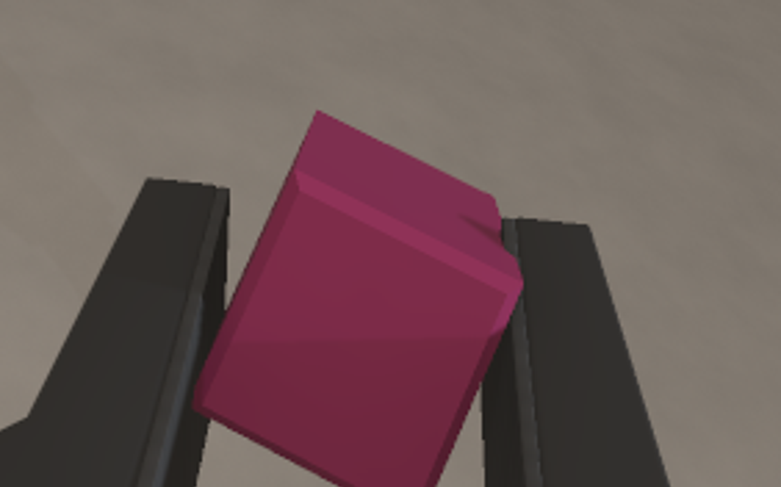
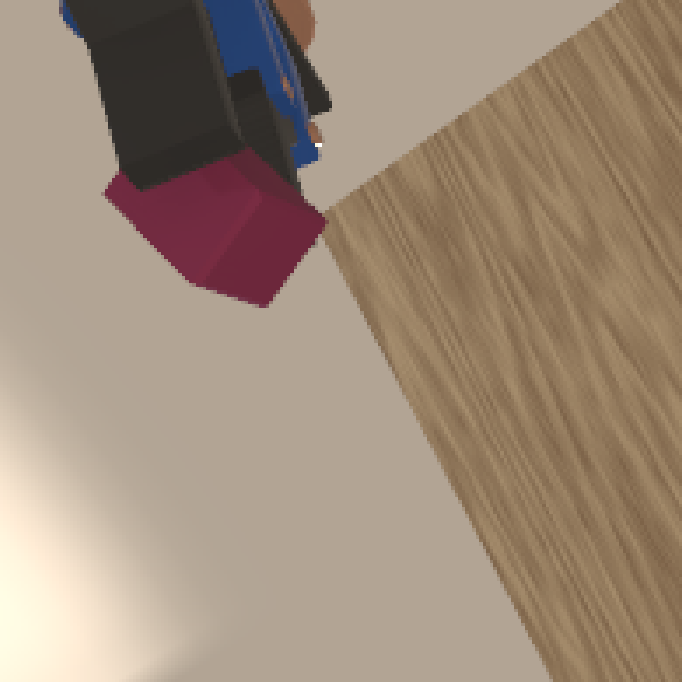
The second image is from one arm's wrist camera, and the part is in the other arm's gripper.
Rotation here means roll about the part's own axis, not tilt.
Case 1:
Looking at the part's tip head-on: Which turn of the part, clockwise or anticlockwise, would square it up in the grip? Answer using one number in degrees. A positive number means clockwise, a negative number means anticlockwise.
+20
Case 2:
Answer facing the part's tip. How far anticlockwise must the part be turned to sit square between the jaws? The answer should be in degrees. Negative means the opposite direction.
-20
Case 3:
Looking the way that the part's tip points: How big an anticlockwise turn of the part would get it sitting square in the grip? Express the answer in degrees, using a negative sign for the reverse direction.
+20
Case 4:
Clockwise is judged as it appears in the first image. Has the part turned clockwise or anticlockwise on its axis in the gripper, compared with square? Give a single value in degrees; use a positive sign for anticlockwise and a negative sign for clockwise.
-20
